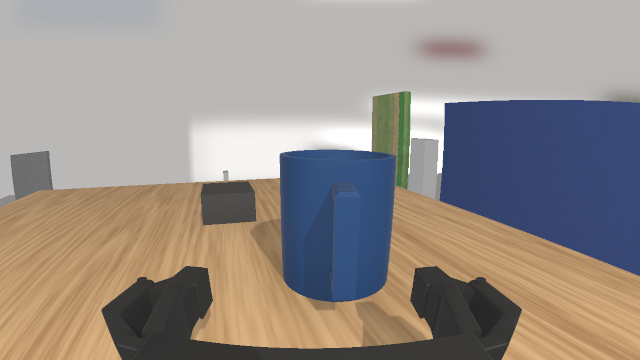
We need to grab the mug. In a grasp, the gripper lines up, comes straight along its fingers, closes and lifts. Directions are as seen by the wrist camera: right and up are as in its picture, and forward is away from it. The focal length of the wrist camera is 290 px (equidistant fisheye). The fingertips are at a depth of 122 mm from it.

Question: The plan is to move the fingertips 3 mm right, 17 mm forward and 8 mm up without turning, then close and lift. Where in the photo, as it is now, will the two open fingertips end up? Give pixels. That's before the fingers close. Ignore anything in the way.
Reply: (227, 258) and (409, 257)

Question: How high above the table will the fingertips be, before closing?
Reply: 44 mm

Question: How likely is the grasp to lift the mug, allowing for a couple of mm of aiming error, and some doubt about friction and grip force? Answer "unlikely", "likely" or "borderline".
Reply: unlikely

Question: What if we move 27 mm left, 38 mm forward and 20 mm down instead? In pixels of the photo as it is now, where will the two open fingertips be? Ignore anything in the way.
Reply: (194, 290) and (346, 296)

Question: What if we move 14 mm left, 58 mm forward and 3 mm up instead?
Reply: (221, 249) and (364, 251)
